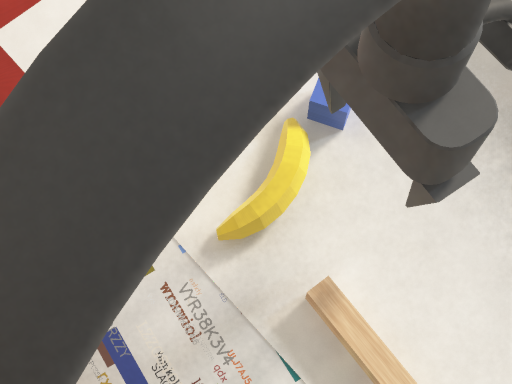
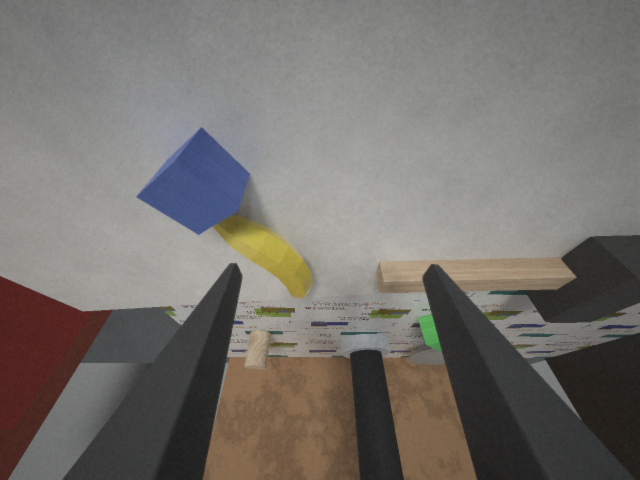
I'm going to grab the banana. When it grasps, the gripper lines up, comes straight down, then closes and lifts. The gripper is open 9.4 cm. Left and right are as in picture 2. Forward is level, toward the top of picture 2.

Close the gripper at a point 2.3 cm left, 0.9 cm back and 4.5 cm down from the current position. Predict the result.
A finger hits the plastic cube on the way in.
